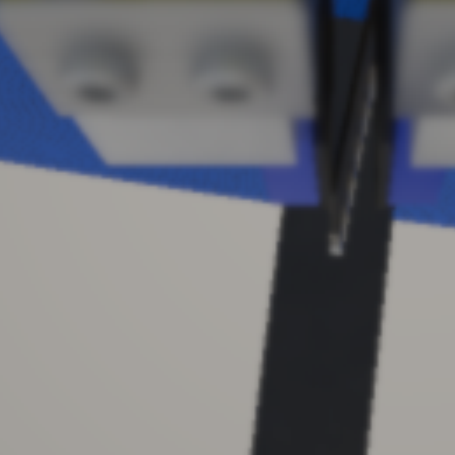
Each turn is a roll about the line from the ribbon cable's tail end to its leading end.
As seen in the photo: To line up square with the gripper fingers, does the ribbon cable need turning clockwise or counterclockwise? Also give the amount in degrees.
Counterclockwise, 11°
